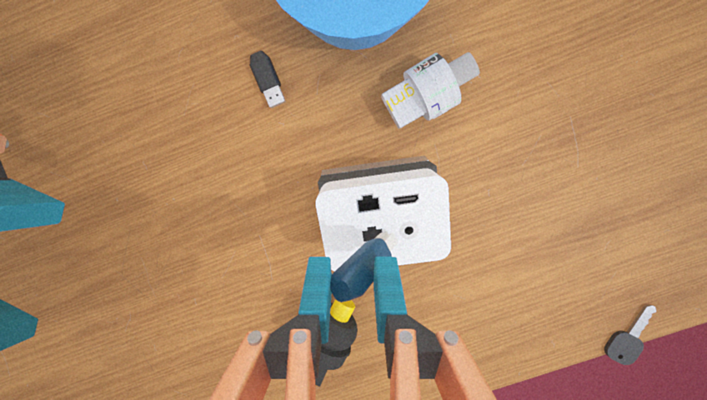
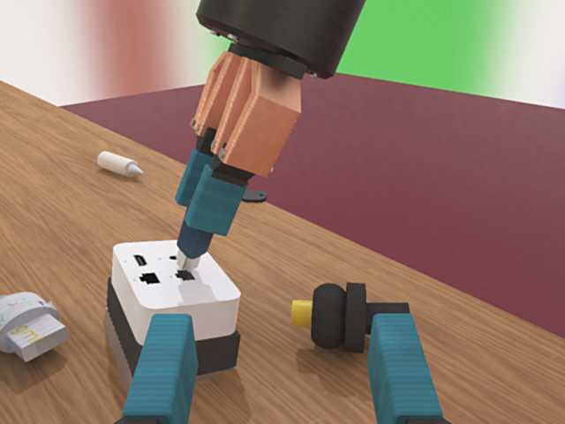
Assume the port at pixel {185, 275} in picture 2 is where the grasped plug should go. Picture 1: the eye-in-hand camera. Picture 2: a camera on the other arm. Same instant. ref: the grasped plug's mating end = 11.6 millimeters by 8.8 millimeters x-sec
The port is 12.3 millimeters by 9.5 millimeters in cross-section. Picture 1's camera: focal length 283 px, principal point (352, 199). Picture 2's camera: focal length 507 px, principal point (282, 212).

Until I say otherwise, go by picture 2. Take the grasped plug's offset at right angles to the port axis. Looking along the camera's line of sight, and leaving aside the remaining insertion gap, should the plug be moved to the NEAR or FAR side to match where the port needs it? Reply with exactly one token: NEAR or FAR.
NEAR
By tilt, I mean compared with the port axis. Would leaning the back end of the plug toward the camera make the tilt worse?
Yes
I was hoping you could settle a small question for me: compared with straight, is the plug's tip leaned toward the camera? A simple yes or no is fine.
No
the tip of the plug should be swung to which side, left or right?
right
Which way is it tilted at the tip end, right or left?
left
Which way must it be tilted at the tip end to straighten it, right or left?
right
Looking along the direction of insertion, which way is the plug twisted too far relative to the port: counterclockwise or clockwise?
counterclockwise
